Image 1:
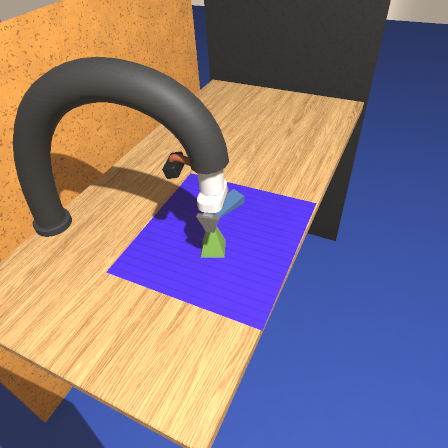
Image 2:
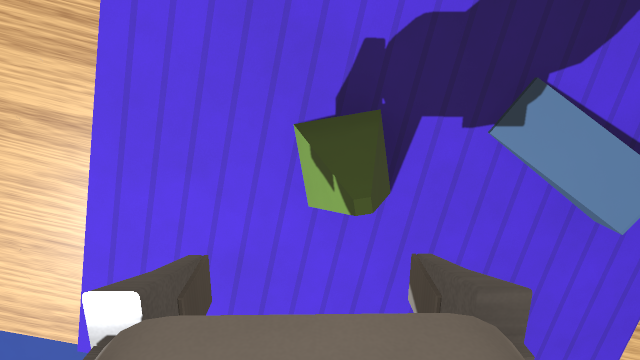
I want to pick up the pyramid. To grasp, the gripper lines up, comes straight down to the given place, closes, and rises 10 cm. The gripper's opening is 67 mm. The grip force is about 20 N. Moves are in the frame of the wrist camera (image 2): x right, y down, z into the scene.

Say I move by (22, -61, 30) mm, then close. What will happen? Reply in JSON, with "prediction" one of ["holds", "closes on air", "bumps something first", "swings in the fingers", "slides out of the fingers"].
{"prediction": "closes on air"}

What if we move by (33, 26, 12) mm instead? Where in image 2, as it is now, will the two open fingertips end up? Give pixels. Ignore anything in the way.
(310, 338) and (490, 336)

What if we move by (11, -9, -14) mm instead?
(235, 260) and (457, 258)
